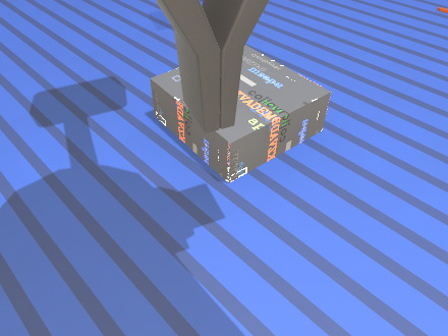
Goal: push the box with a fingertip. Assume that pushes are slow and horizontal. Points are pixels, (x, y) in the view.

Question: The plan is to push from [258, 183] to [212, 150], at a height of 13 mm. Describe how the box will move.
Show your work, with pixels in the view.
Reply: In the view, it goes mostly left.
The center of mass is at [236, 104].
The push's line passes below the center of mass.
Pushing left, below the center of mass, turns it clockwise.
Answer: It slides, and turns clockwise by about 20° (seen from above).
